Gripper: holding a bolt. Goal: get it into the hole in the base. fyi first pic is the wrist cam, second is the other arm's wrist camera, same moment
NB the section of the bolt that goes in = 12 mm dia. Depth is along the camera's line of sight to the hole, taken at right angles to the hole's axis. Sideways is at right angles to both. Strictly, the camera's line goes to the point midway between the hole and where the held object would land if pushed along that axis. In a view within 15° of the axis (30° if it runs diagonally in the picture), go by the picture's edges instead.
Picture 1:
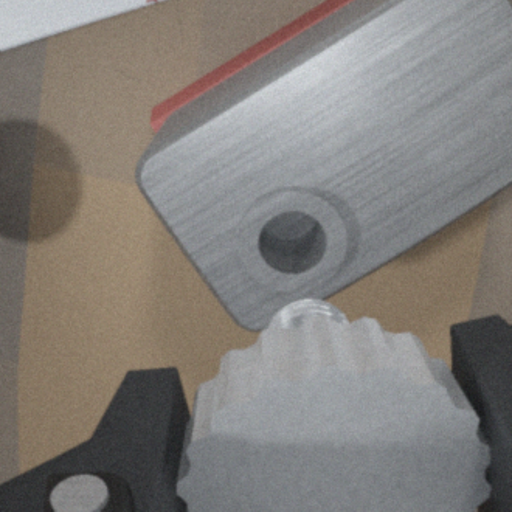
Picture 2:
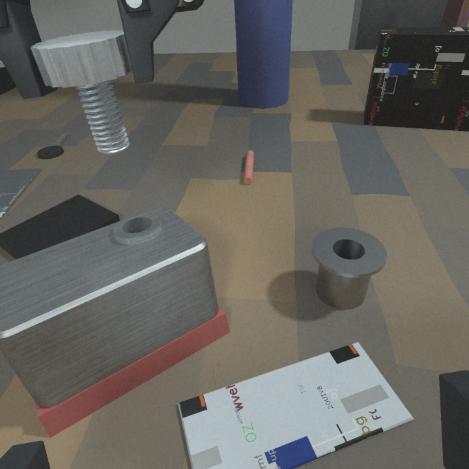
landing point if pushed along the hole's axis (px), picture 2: (136,223)
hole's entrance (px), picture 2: (137,224)
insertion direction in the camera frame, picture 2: [0.10, 0.83, 0.55]

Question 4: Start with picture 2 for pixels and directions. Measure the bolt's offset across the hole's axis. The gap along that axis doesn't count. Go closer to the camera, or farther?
Closer.

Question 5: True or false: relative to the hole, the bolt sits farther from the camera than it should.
True
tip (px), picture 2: (114,147)
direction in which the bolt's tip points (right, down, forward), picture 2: [0.10, 0.79, 0.60]
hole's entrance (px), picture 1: (292,243)
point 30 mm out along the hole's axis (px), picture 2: (117,156)
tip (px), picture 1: (308,336)

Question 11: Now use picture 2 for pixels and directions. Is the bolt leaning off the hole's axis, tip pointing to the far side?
yes

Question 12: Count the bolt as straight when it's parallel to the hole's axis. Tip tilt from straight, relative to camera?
4° away from the camera.

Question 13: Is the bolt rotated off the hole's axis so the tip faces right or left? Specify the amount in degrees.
right, 1°
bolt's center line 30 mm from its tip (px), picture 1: (332,463)
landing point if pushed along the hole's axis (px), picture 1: (295,247)
